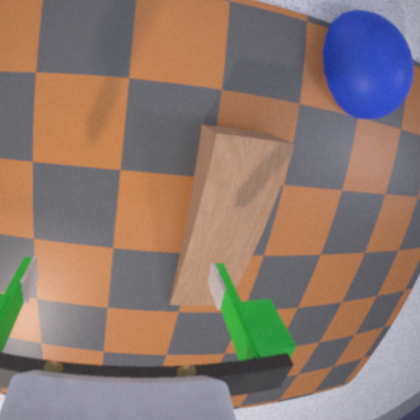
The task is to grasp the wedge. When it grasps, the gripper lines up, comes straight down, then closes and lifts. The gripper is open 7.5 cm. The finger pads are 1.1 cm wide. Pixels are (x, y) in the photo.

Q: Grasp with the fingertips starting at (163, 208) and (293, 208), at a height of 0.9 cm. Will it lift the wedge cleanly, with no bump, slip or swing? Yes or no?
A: Yes
